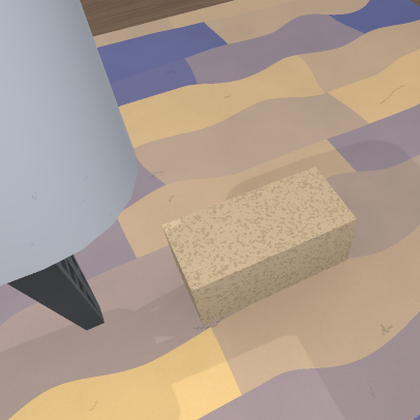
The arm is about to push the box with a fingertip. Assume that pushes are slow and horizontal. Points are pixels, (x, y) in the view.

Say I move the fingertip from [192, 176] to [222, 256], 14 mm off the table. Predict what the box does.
It slides, and turns counterclockwise by about 30° (seen from above).
